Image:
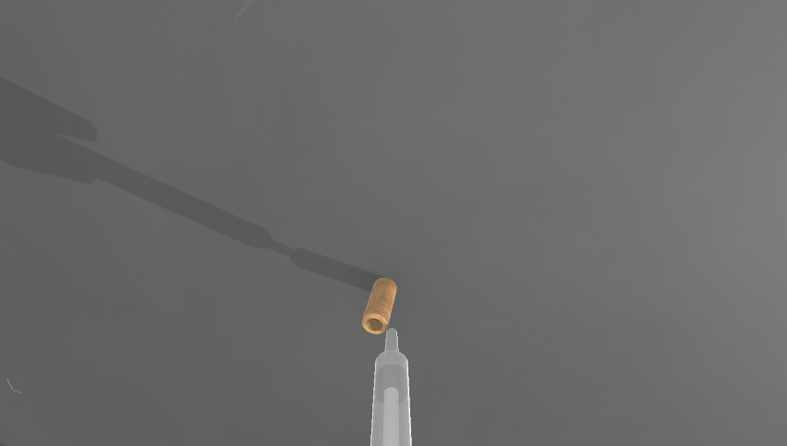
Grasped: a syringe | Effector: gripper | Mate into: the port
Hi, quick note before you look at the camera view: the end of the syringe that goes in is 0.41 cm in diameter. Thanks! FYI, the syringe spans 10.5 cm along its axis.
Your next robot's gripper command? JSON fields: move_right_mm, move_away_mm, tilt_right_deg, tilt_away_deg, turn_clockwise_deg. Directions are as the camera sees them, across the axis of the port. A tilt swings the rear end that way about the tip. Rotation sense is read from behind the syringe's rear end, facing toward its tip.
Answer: {"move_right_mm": -5.7, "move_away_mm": -0.8, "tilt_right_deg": -7, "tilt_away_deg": 9, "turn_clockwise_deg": 0}
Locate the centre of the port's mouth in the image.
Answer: [374, 324]
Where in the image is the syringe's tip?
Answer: [391, 332]
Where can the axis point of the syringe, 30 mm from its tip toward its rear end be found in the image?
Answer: [391, 405]
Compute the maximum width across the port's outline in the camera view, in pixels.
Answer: 17 px
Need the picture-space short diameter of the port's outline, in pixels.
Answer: 12 px
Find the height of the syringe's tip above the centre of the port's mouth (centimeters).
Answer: 0.0 cm
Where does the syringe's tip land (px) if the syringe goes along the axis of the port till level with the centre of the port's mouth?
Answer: [392, 331]
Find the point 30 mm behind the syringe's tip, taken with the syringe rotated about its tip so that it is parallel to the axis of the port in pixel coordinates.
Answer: [372, 415]
